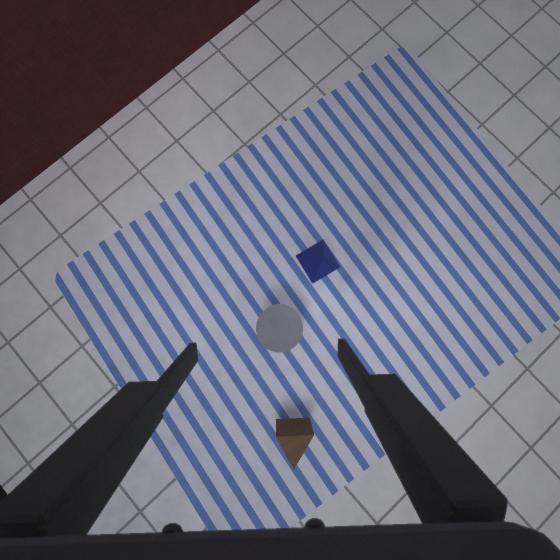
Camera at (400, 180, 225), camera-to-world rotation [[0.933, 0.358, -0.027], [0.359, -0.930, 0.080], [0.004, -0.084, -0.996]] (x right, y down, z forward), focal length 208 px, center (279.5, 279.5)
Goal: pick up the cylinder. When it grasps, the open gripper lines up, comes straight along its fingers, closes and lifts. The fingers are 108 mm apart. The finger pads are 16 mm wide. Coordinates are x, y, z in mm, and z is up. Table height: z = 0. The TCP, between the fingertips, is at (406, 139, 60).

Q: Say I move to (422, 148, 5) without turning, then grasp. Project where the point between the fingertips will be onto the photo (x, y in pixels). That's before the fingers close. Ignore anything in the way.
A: (288, 333)

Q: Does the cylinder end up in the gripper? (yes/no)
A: yes

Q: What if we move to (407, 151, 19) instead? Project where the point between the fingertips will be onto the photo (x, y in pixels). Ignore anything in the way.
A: (275, 328)

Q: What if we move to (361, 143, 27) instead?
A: (225, 319)

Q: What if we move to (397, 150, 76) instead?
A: (260, 335)

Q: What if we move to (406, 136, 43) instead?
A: (267, 349)

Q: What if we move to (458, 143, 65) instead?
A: (333, 372)

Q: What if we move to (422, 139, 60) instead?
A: (286, 357)

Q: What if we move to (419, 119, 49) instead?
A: (274, 375)

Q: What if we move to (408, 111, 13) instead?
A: (260, 365)
